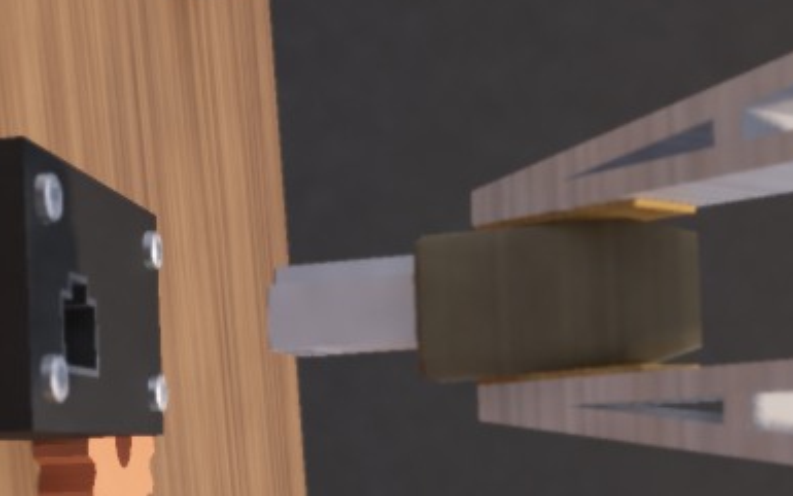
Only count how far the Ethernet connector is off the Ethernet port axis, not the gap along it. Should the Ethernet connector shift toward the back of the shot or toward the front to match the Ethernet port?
Toward the back
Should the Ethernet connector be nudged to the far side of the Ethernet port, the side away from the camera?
Yes
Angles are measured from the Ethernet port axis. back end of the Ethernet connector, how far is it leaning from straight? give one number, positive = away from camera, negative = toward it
-5°
